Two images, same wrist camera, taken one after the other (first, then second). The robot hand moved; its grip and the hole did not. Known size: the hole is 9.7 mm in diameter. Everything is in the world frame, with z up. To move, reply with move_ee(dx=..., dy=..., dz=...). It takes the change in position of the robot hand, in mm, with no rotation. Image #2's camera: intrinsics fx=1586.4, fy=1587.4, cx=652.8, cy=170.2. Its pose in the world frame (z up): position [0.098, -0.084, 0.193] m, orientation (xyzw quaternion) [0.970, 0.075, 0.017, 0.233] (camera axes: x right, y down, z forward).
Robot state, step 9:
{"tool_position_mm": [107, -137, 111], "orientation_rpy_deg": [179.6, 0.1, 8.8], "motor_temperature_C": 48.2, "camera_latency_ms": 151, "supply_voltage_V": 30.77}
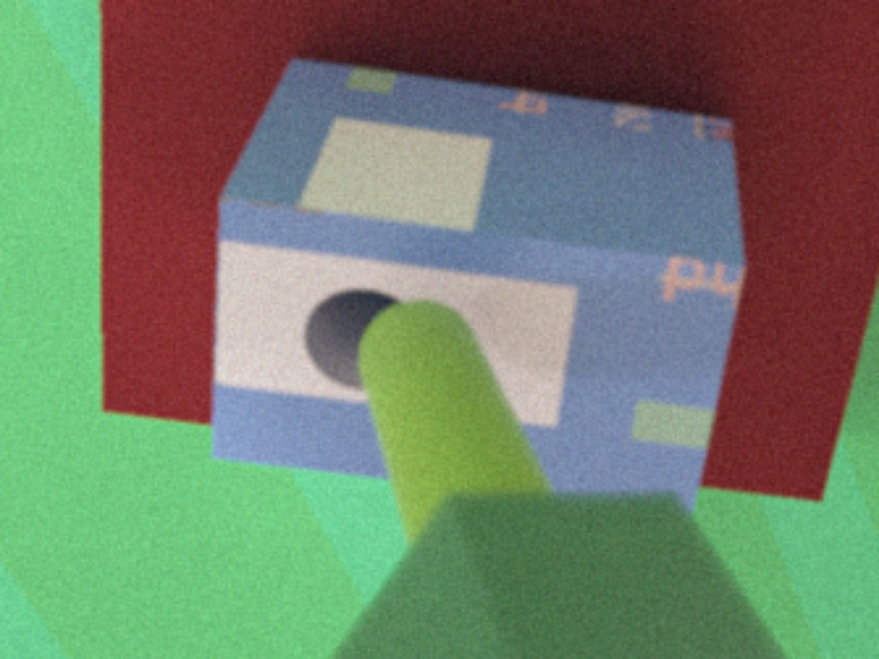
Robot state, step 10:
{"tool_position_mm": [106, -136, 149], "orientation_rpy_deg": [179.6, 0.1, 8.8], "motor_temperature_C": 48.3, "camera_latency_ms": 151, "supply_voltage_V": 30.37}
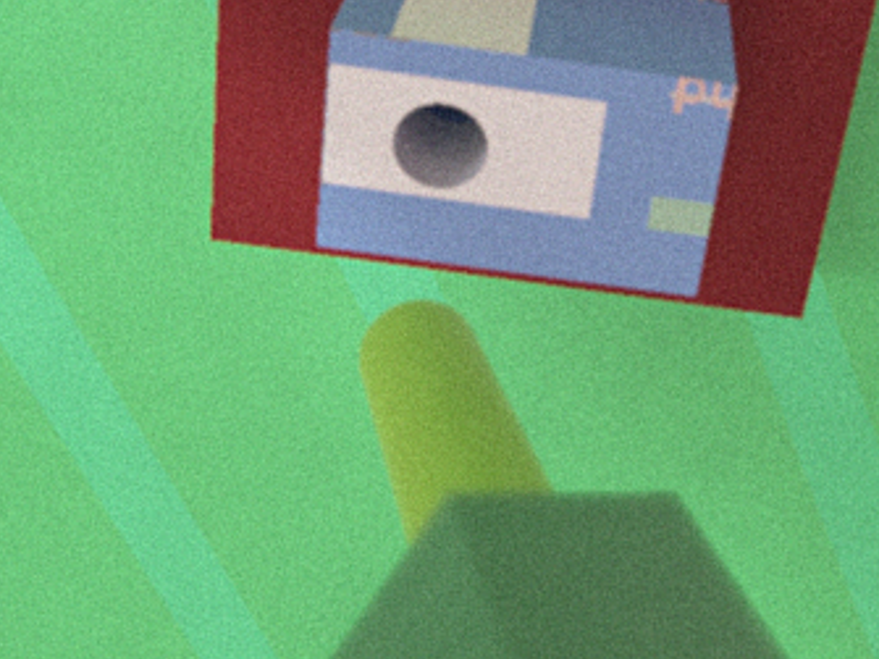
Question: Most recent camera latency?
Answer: 151 ms
